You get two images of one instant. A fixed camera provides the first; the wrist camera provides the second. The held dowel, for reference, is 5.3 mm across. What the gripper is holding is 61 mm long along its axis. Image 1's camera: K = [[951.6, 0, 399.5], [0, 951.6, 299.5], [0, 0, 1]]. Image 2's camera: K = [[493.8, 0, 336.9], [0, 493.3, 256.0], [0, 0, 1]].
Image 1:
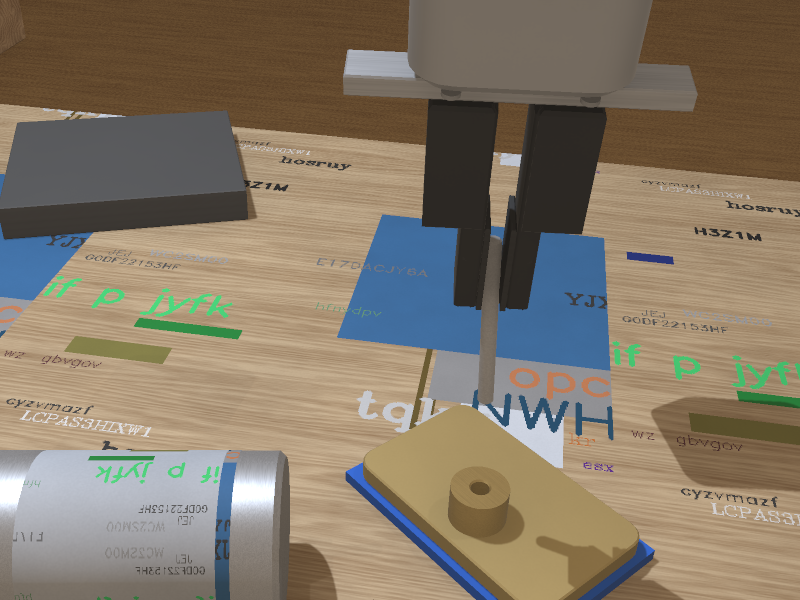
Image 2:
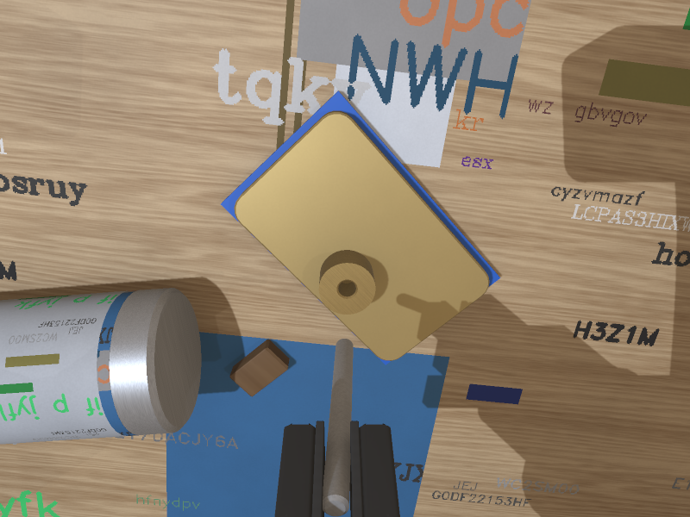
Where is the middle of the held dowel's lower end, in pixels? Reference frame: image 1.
(485, 400)
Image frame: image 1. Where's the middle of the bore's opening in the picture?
(480, 487)
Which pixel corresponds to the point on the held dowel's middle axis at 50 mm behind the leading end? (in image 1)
(491, 271)
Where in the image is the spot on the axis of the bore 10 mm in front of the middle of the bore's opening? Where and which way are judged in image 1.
(482, 466)
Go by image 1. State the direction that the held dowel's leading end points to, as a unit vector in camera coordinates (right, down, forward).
[0.01, 0.85, 0.52]
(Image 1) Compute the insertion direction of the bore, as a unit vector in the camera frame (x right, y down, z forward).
[-0.04, 0.84, 0.55]
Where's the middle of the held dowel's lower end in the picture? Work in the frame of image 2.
(344, 345)
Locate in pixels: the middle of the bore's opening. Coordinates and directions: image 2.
(347, 289)
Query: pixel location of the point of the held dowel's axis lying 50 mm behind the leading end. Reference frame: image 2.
(337, 464)
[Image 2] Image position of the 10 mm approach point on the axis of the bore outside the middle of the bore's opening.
(347, 300)
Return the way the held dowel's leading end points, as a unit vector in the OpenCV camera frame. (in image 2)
[0.04, -0.33, 0.94]
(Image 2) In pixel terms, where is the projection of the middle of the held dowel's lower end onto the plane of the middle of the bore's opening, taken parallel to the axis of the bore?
(343, 290)
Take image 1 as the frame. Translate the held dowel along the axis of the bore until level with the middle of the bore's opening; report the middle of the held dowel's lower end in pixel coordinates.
(475, 487)
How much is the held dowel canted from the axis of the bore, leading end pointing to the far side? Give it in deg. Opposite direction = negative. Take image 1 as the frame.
-1
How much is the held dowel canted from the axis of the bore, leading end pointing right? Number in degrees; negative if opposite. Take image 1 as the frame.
+3
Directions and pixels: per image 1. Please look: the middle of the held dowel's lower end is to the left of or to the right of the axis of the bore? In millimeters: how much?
left, 2 mm
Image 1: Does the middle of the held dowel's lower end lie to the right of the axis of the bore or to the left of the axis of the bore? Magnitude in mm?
left, 2 mm
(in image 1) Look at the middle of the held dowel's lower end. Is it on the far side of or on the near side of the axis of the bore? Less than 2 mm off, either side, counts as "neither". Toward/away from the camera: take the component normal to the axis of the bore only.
neither
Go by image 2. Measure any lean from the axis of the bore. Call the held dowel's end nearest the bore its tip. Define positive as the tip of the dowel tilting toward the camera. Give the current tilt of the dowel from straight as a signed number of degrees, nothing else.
-2
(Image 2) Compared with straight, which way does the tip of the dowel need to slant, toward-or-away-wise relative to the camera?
Toward the camera
